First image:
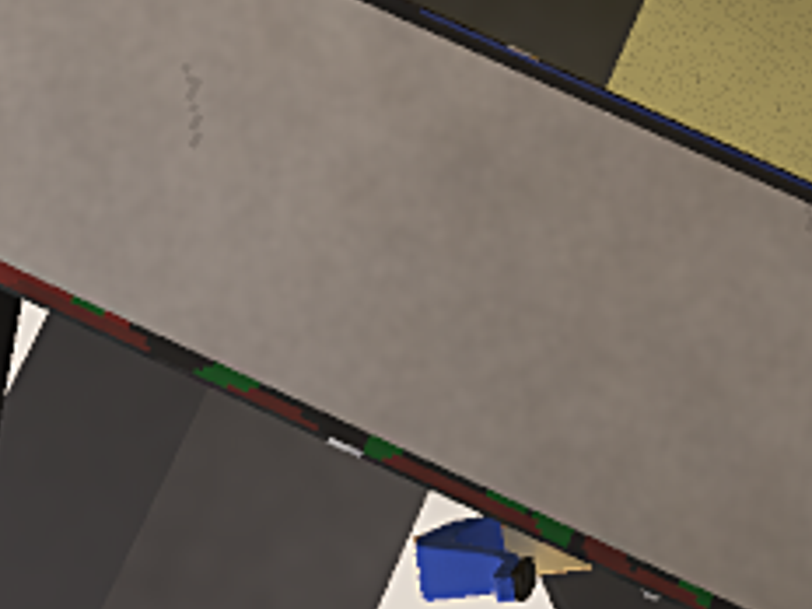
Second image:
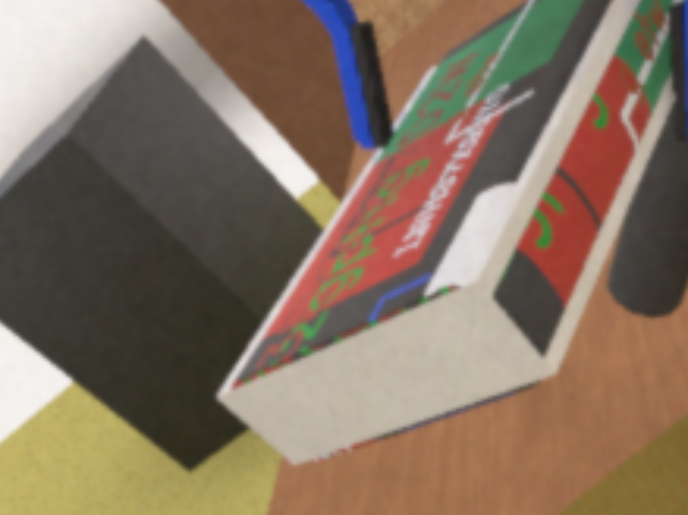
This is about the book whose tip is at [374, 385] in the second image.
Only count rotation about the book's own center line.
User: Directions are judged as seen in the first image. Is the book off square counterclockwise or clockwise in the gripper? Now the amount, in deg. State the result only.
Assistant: clockwise, 25 degrees
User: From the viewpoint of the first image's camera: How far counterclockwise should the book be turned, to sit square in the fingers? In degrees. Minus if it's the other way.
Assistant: 25
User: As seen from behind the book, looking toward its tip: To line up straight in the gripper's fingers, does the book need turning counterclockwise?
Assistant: yes
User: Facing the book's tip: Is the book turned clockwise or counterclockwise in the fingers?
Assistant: counterclockwise
